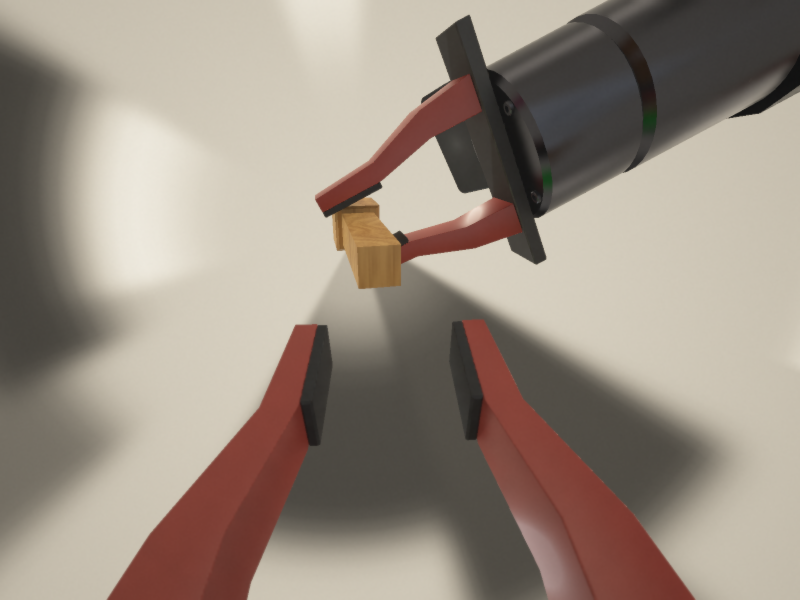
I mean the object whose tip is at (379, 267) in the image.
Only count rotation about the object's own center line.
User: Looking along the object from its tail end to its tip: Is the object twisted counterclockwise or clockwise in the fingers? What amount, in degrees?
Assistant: counterclockwise, 25.7°

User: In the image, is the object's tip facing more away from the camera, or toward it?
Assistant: toward

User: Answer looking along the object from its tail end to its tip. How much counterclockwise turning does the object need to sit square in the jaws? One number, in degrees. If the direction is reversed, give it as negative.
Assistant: -25.7
